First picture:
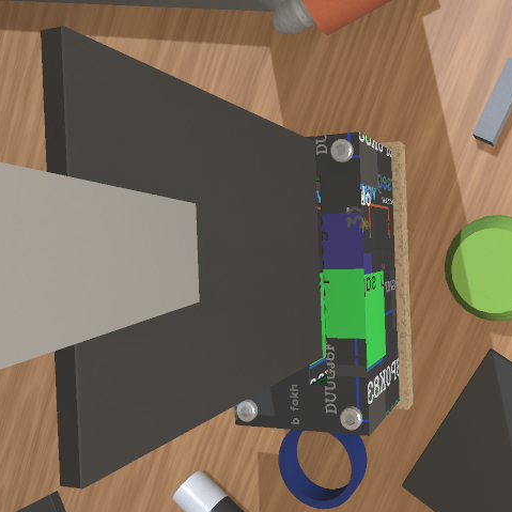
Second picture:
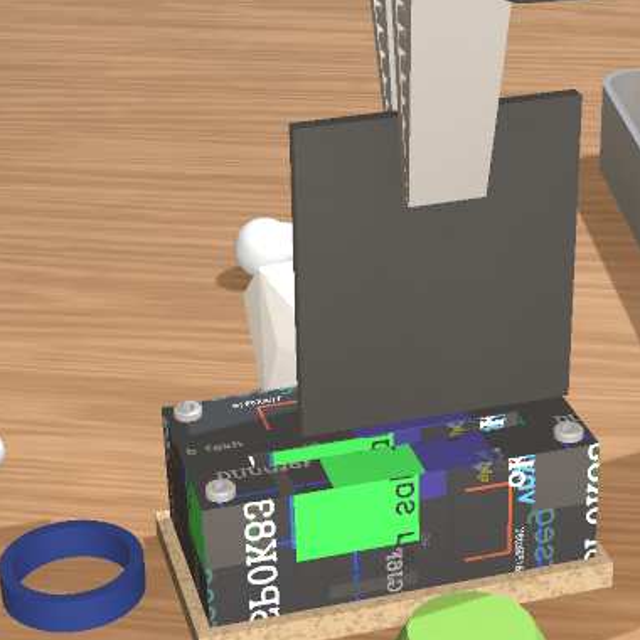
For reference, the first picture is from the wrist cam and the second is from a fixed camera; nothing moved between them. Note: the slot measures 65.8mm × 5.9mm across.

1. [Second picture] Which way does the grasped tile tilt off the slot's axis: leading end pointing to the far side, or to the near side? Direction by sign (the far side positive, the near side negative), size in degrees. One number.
0.4
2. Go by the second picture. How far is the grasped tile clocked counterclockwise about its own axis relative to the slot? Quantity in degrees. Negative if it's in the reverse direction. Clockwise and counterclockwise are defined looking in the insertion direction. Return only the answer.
0.2
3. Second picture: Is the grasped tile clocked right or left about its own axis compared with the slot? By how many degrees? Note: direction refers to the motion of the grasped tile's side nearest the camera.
Right, 0.2 deg
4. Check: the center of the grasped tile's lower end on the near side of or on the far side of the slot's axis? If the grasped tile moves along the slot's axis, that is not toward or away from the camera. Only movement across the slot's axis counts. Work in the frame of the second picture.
Near side
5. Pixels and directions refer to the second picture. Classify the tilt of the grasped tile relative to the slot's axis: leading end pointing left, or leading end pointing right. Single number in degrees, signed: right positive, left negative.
-0.6
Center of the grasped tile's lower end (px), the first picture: [312, 250]
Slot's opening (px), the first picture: [314, 281]
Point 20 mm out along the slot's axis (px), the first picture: [279, 288]
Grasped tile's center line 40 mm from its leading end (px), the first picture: [224, 253]
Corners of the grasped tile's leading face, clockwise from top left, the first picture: [302, 142], [315, 141], [323, 357], [310, 357]
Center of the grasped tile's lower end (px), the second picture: [435, 412]
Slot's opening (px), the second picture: [388, 439]
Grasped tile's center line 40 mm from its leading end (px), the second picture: [436, 255]
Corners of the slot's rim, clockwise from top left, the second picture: [248, 455], [518, 411], [526, 423], [254, 468]
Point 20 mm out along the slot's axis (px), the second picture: [387, 363]
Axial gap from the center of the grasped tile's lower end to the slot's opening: 0.0076 m
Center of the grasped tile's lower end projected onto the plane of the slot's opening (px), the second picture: [435, 440]
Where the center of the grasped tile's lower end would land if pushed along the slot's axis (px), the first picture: [324, 249]
